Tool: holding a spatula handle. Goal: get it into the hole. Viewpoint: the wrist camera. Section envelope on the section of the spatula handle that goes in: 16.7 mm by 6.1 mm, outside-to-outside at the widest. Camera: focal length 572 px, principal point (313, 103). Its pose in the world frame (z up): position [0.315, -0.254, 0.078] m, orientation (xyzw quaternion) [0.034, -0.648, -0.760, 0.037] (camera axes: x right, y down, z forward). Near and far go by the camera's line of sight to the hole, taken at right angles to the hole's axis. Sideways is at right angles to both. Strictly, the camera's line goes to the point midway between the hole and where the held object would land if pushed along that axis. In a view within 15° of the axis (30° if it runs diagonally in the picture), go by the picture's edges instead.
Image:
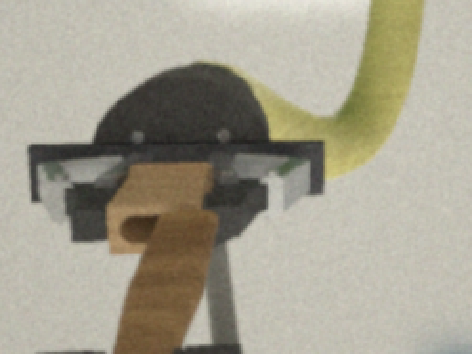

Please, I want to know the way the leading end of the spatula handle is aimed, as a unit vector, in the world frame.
[-0.02, 1.00, -0.05]

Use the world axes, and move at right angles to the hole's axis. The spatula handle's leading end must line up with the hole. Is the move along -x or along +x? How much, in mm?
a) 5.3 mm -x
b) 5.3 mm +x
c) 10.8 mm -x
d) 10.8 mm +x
d

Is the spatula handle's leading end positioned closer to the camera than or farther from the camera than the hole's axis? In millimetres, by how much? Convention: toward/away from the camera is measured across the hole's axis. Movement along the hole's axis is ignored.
8.2 mm closer

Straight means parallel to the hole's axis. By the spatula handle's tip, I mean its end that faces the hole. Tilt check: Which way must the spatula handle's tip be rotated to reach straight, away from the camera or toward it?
The tip must be rotated 2° away from the camera.

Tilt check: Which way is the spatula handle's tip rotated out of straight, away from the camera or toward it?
The tip is rotated 2° toward the camera.
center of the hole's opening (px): (153, 229)
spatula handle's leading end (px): (190, 215)
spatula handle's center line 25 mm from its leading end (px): (177, 255)
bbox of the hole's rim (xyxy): [119, 214, 187, 244]
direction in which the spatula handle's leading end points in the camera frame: [-0.08, -0.20, 0.98]
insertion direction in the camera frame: [-0.10, -0.16, 0.98]
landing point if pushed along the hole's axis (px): (190, 213)
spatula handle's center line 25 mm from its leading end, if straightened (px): (178, 252)
